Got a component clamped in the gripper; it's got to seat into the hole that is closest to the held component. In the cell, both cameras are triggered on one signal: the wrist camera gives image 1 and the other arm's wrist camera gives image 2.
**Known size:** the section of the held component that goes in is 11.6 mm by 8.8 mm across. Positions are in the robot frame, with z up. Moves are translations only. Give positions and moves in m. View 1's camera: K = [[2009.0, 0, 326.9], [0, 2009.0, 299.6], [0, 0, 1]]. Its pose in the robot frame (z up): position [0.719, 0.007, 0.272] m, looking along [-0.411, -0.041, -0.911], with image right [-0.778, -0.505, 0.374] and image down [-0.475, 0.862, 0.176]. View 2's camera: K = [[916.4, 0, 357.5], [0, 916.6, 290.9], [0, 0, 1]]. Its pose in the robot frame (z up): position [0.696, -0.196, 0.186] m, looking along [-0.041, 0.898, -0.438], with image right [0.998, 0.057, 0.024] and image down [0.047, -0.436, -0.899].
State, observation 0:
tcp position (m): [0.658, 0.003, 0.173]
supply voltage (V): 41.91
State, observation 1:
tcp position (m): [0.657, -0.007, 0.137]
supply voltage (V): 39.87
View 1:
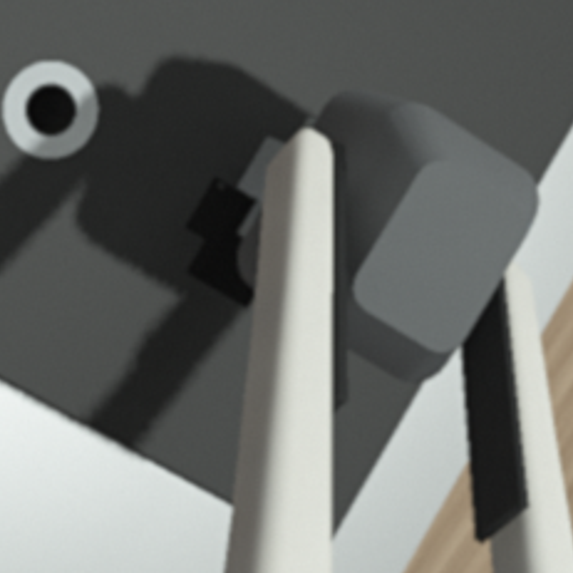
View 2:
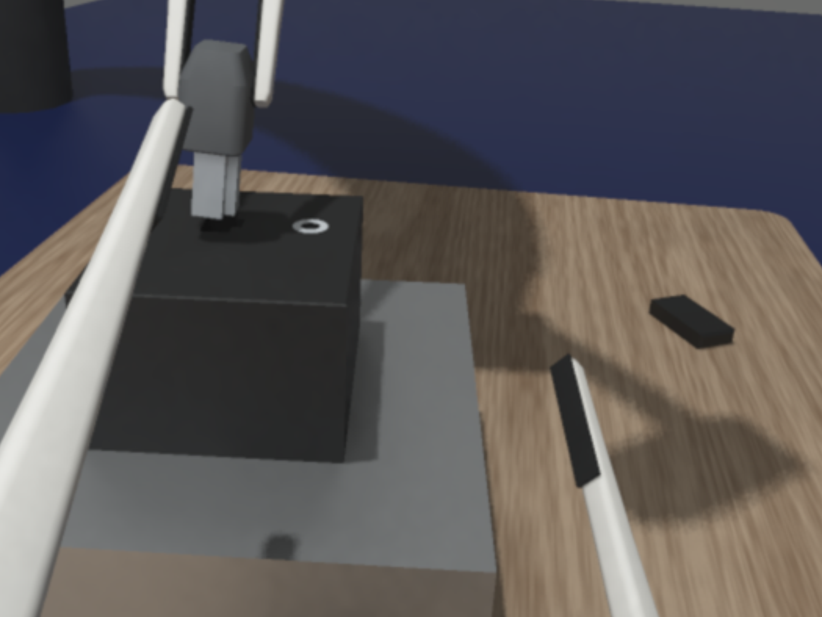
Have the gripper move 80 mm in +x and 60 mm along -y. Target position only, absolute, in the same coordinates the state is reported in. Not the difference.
[0.737, -0.067, 0.137]
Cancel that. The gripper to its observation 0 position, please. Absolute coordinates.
[0.658, 0.003, 0.173]
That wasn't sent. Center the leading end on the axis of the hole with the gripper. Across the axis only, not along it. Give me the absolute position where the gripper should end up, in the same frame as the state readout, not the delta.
[0.657, -0.002, 0.137]
